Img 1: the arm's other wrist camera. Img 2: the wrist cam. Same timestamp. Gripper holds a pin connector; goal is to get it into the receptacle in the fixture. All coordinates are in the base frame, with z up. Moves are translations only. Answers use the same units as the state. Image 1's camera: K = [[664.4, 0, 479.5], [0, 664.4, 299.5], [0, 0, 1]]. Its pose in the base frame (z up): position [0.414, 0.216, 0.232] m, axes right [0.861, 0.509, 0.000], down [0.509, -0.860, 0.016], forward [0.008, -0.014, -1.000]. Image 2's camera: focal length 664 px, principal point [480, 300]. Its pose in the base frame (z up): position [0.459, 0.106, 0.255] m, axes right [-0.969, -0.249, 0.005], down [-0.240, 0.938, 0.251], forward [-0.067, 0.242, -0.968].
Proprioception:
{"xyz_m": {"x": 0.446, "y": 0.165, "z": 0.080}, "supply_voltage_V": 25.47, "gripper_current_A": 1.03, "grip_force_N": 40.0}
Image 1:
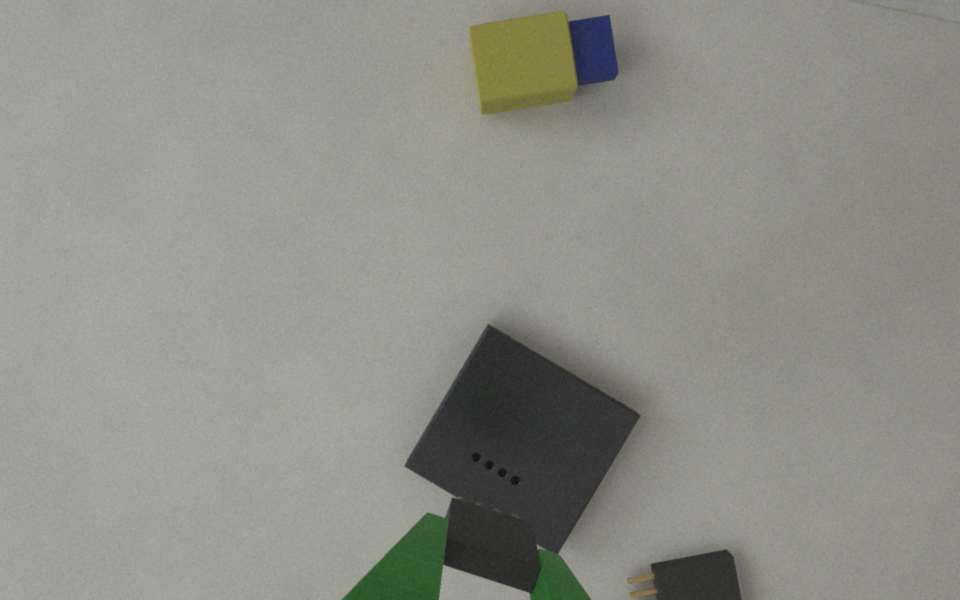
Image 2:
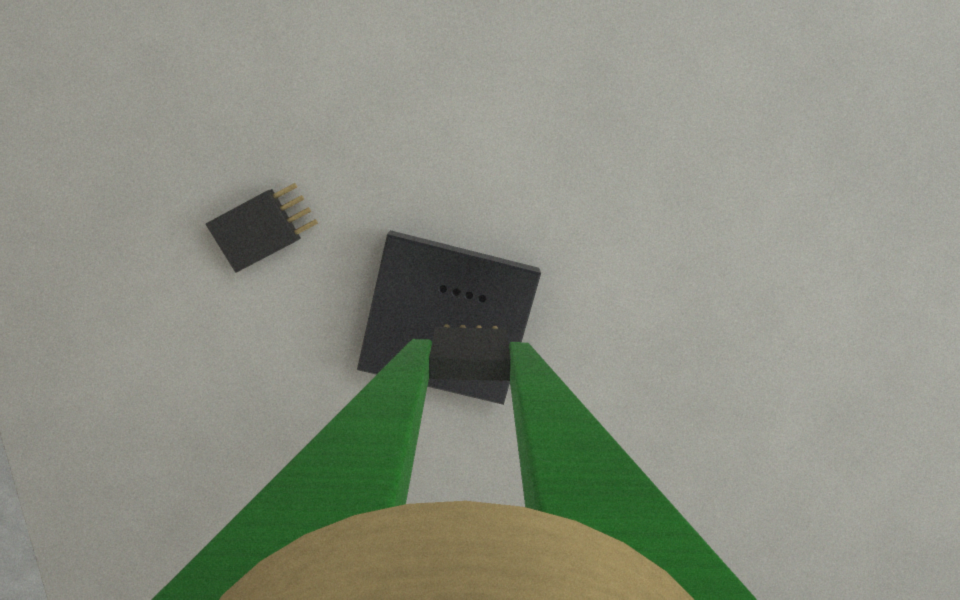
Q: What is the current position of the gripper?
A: {"x": 0.446, "y": 0.165, "z": 0.080}

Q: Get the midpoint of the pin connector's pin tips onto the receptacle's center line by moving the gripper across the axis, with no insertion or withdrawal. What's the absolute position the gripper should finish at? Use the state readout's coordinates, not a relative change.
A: {"x": 0.449, "y": 0.166, "z": 0.080}
